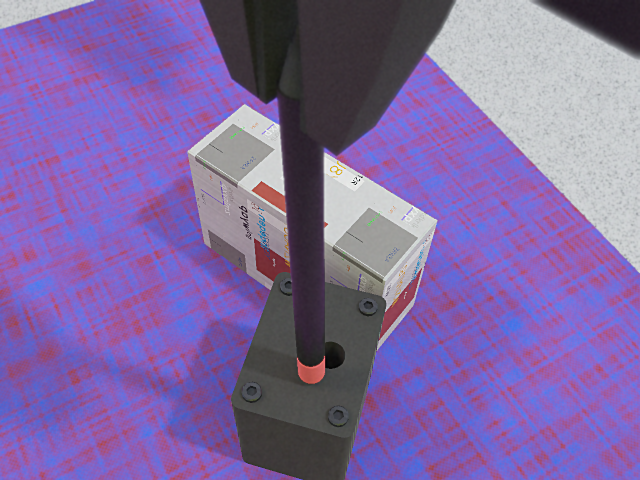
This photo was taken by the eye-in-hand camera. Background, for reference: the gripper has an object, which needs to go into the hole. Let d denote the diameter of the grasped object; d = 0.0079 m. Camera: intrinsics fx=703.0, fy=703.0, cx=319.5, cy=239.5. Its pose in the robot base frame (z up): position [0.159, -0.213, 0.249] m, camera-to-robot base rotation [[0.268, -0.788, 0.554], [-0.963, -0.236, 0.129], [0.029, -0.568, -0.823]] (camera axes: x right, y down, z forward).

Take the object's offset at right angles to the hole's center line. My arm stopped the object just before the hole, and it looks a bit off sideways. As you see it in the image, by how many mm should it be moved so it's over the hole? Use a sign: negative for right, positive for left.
-5 mm

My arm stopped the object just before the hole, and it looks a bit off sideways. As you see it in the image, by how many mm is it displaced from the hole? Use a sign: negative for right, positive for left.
+5 mm

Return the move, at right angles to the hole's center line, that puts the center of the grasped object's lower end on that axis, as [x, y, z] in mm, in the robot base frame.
[8.1, -3.7, 0.0]

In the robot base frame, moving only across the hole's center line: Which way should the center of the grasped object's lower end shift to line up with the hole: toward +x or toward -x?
+x

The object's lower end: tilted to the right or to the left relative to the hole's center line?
right

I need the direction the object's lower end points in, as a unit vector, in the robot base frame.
[0.01, -0.03, -1.00]

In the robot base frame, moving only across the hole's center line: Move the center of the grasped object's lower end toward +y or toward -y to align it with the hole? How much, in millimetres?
-y, 4 mm

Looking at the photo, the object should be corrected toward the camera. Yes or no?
No

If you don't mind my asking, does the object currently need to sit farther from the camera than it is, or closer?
farther

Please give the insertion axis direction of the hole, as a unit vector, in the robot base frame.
[0.00, 0.00, -1.00]

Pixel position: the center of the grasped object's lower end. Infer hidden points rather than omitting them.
(311, 372)

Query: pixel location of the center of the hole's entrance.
(330, 355)

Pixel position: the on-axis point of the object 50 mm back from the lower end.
(308, 285)

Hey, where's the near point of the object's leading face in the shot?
(310, 381)

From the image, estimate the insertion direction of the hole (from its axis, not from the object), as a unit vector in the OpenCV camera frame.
[-0.03, 0.57, 0.82]

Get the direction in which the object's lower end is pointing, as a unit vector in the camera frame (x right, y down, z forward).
[0.01, 0.57, 0.82]

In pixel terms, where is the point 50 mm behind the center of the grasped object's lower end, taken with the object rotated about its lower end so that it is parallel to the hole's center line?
(315, 285)

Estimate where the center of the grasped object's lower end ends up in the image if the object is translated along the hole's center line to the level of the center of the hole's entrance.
(311, 375)

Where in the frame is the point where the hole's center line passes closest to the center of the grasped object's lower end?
(330, 351)

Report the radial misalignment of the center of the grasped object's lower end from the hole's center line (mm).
9 mm
